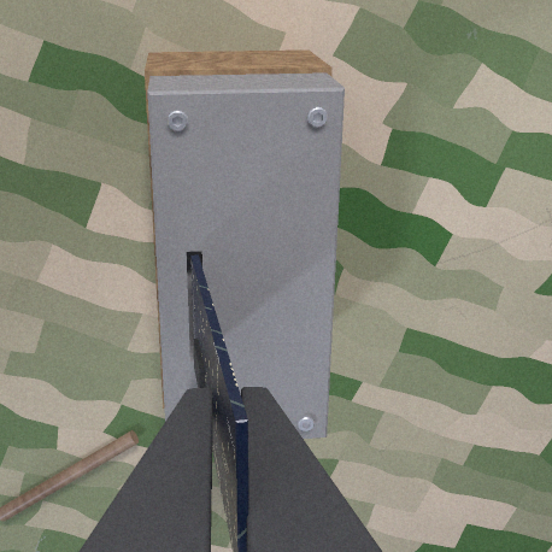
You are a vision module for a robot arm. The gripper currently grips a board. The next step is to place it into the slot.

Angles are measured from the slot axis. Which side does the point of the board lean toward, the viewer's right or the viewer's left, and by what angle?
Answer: The viewer's left, 4.4°
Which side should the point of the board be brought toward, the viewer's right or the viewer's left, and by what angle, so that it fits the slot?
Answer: The viewer's right, 4.4°
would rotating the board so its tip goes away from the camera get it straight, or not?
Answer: no
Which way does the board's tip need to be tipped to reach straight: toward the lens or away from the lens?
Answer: Toward the lens, by 3.7°.
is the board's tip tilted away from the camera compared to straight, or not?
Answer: yes
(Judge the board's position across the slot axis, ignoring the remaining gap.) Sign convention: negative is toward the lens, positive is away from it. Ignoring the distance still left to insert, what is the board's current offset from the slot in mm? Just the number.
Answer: -1
